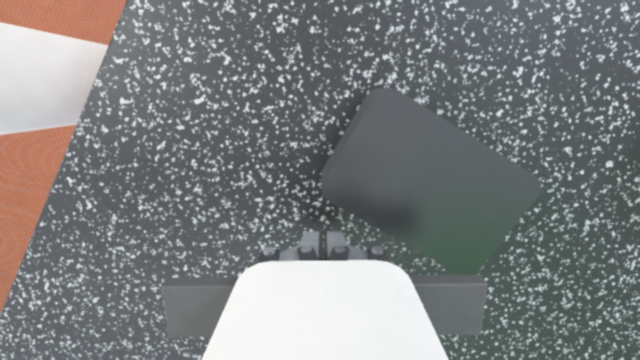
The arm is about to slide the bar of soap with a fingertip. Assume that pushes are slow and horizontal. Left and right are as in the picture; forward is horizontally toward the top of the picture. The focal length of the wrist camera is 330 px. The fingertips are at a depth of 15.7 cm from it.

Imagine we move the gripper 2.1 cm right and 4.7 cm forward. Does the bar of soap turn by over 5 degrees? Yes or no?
Yes

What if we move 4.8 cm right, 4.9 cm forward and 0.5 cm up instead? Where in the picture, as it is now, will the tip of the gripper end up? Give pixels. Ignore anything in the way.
(437, 138)

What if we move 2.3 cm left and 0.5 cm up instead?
(273, 244)

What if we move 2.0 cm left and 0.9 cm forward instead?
(280, 223)

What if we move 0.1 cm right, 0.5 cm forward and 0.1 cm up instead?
(324, 230)

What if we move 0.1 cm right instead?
(326, 240)

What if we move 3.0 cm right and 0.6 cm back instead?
(385, 251)

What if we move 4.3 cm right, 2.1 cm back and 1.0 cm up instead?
(415, 291)
